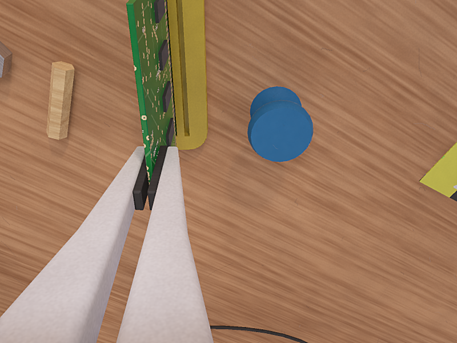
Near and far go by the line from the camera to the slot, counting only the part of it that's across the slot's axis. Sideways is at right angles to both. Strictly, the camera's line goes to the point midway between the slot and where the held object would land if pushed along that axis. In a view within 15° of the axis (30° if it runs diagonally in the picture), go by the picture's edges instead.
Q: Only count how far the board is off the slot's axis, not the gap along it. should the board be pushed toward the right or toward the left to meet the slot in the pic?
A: toward the left
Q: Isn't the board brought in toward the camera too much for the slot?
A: Yes
